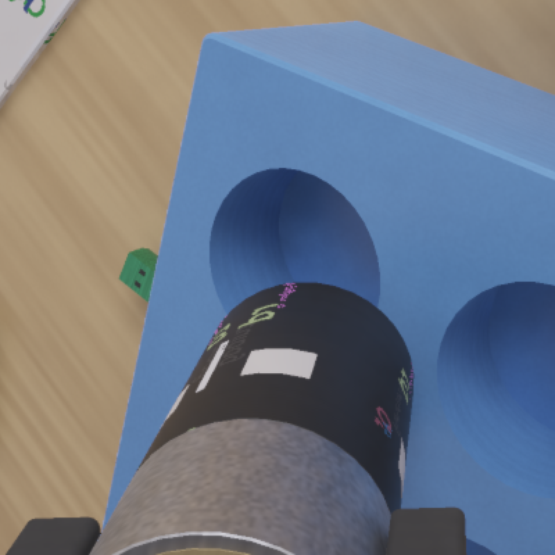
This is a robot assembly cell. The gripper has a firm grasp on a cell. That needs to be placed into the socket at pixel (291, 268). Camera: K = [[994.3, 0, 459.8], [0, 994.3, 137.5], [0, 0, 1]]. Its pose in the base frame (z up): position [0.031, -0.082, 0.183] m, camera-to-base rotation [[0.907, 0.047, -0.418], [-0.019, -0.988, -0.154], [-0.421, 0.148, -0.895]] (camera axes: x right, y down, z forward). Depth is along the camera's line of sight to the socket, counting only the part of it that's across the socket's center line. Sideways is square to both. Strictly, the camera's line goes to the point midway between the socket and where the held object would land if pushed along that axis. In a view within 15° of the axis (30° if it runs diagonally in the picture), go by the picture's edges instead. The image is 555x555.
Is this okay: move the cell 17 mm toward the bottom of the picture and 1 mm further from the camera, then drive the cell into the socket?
No. That move goes the wrong way. Swing the cell's back end 17° toward the top of the picture and 18° further from the camera, pivoting on its leading end. Move the cell 17 mm toward the top of the picture and 1 mm further from the camera. Then slide it straight in.
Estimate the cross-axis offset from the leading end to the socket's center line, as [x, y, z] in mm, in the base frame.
[-9.8, 14.0, 0.0]
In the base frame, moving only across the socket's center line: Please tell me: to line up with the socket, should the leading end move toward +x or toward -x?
-x
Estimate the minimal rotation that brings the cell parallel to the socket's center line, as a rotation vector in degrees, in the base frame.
[-6, -24, 0]
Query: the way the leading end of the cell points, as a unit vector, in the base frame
[-0.41, 0.10, -0.91]
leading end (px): (309, 378)
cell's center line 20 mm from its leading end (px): (286, 448)
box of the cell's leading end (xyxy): [205, 281, 413, 470]
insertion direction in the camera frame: [0.42, -0.15, 0.90]
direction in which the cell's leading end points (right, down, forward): [0.01, -0.25, 0.97]
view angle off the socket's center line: 38°
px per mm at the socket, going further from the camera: 4.8
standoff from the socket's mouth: 10 mm
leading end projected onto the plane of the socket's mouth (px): (344, 355)
